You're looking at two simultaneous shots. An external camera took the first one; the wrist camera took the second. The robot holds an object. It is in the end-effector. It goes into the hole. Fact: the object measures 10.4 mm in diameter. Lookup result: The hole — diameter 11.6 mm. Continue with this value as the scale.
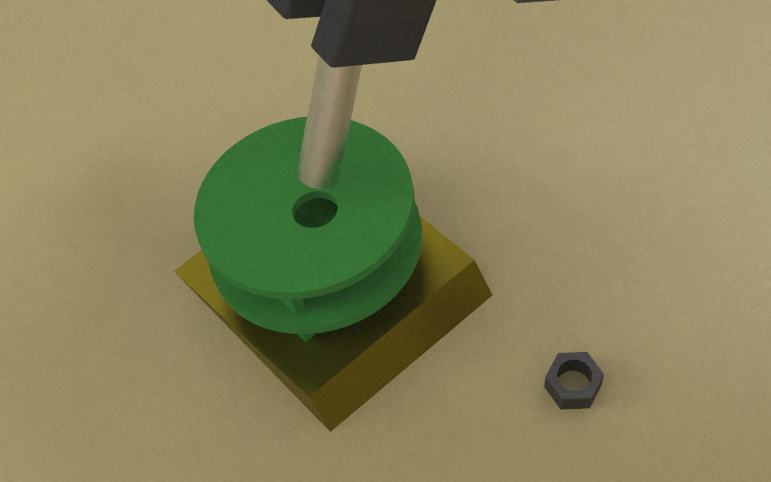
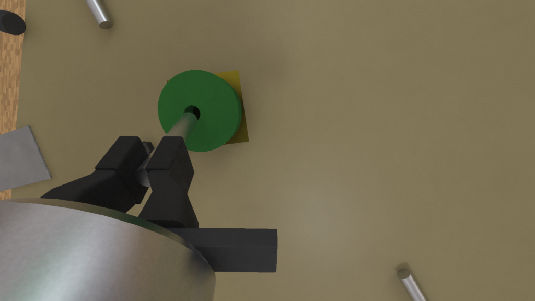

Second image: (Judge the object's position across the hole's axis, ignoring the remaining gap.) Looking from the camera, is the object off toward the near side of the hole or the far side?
Near side
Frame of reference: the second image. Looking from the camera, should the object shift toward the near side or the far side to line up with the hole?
Far side
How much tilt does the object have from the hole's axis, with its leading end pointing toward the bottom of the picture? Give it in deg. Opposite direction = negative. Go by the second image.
-22
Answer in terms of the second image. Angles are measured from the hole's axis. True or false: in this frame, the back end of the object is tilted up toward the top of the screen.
False
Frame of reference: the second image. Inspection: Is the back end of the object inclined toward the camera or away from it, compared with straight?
The back end is inclined 3° away from the camera.
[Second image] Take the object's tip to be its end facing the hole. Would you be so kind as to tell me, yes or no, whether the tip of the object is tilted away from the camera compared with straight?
No
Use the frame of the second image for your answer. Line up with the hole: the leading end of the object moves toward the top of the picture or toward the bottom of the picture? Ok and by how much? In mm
4 mm up
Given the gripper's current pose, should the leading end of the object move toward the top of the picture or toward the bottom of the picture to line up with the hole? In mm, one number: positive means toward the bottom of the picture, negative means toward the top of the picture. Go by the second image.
-4
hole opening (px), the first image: (314, 209)
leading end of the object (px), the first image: (317, 175)
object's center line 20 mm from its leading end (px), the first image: (330, 111)
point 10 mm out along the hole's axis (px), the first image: (307, 184)
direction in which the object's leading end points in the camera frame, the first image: [-0.17, 0.74, 0.65]
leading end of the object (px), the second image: (189, 119)
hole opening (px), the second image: (192, 113)
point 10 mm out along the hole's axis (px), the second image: (186, 114)
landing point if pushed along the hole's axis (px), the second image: (194, 119)
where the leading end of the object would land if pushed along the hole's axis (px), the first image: (324, 198)
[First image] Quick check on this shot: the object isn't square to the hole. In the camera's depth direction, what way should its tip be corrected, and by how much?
Away from the camera, 7°
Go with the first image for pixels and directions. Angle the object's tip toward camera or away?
away
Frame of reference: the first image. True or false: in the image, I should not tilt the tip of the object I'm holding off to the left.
True
